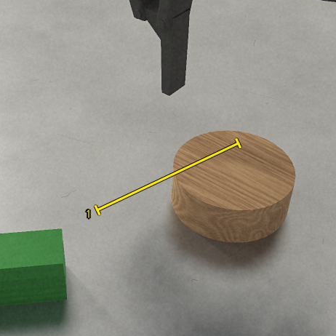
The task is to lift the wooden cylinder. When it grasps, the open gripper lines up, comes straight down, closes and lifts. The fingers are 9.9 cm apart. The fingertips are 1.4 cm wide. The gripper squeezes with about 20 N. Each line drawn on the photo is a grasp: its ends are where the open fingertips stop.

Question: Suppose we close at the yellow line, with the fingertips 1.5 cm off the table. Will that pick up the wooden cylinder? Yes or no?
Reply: No
